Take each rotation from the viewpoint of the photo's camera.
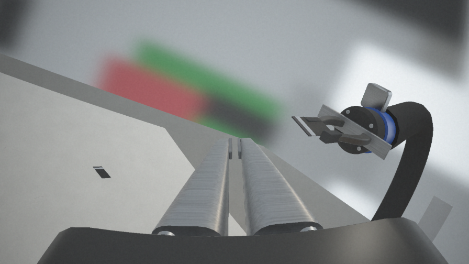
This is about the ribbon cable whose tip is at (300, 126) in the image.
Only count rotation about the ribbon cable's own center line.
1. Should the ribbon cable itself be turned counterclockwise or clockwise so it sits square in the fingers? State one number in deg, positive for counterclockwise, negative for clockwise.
13.0
